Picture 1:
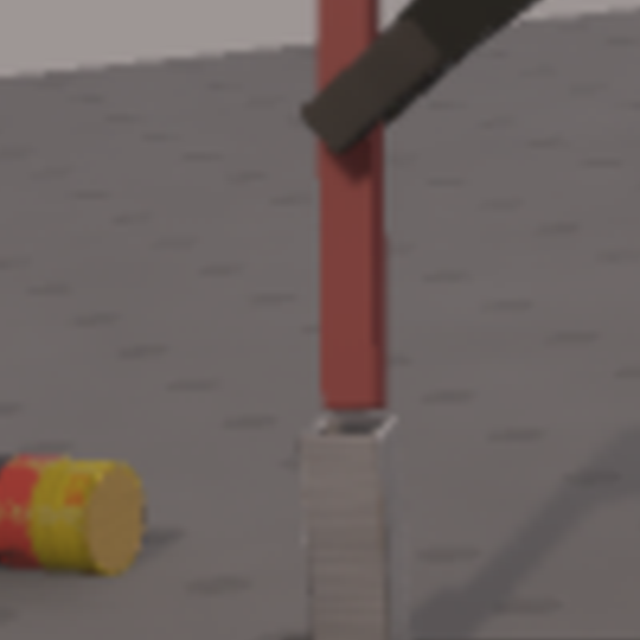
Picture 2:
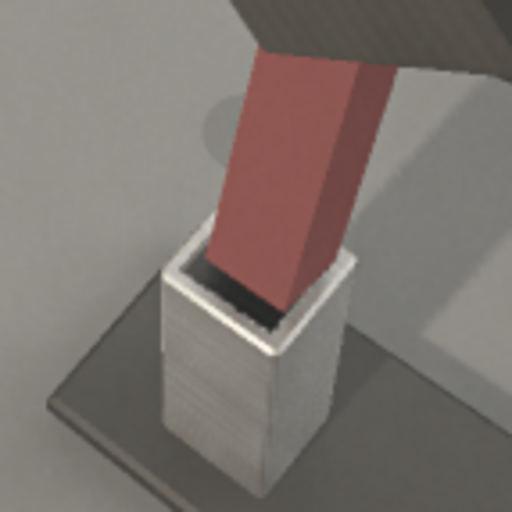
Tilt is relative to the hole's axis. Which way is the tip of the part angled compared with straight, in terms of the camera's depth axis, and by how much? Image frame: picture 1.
Toward the camera, 16.1°
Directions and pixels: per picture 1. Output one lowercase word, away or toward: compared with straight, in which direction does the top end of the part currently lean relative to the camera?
away
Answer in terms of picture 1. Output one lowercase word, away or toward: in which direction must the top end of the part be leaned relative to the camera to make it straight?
toward
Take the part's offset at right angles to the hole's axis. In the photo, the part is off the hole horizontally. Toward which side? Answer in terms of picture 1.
The right side
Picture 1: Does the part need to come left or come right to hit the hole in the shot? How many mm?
Left, 1.2 mm
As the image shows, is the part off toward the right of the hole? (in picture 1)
Yes
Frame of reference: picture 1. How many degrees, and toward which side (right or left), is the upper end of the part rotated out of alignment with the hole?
2.8° to the right
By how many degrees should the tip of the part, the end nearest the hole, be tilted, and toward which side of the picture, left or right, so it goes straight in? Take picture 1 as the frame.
2.8° to the right
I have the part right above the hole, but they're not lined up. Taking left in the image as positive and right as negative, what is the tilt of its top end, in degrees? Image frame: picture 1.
-2.8°
